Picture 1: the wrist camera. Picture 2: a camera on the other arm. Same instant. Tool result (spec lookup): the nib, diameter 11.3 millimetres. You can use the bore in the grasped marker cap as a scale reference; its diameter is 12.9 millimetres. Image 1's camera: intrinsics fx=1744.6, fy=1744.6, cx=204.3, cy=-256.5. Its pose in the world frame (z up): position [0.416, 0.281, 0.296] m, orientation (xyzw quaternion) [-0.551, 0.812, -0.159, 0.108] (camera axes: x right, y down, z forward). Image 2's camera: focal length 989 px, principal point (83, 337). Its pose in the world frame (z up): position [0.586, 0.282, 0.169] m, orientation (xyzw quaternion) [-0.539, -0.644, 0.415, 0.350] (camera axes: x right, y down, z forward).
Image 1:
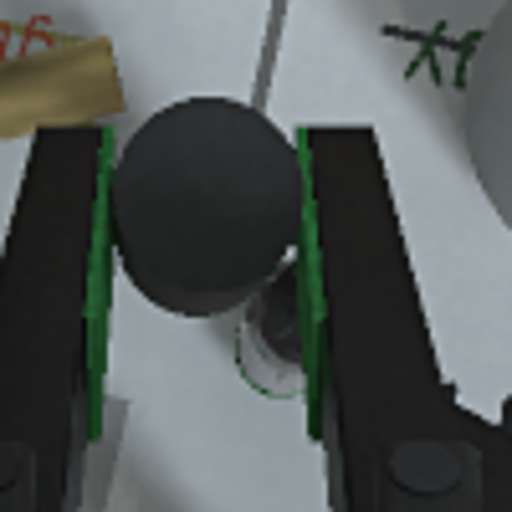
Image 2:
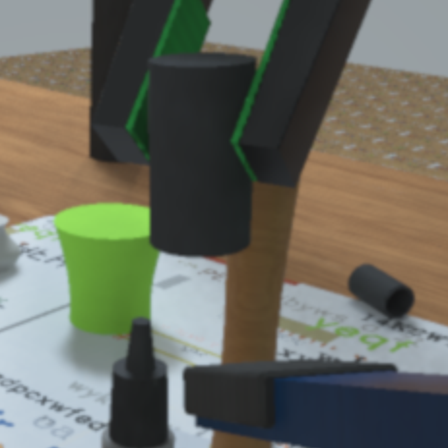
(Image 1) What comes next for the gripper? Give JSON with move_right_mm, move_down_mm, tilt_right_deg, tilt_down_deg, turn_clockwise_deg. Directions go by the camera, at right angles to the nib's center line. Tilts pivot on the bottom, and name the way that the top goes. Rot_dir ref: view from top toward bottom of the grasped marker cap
{"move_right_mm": 12.8, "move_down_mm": 5.0, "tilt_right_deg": -2, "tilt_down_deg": 0, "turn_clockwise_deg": 0}
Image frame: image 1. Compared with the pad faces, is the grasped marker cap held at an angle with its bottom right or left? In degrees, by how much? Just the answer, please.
2.4° left
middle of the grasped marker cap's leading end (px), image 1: (196, 232)
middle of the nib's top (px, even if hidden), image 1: (315, 300)
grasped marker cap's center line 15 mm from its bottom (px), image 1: (202, 213)
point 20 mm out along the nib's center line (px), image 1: (328, 283)
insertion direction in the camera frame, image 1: [0.00, 0.38, 0.93]
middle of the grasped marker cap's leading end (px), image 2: (199, 242)
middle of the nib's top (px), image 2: (141, 320)
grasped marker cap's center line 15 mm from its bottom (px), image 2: (201, 150)
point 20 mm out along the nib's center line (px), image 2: (144, 212)
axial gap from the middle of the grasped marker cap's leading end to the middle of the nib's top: 18 mm
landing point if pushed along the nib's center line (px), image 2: (194, 346)
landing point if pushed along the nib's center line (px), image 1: (197, 251)
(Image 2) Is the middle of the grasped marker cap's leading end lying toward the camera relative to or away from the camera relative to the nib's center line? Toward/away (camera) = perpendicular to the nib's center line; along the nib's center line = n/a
toward
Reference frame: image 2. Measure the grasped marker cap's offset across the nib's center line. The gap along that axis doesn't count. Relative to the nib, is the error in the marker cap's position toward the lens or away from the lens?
Toward the lens
